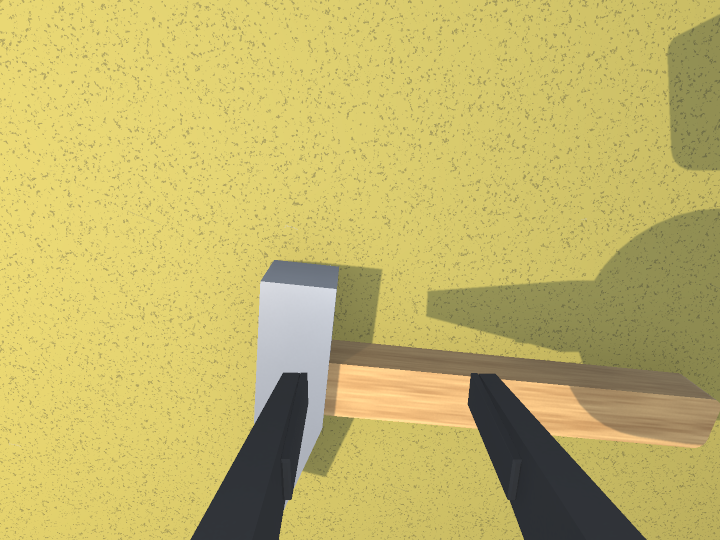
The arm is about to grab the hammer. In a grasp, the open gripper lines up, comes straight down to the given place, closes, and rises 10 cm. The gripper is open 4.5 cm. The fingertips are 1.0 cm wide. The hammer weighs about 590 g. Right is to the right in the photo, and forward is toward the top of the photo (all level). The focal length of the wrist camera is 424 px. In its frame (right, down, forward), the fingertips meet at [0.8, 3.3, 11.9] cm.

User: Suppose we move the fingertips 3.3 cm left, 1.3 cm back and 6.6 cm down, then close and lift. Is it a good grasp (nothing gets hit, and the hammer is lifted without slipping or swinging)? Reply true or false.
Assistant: true
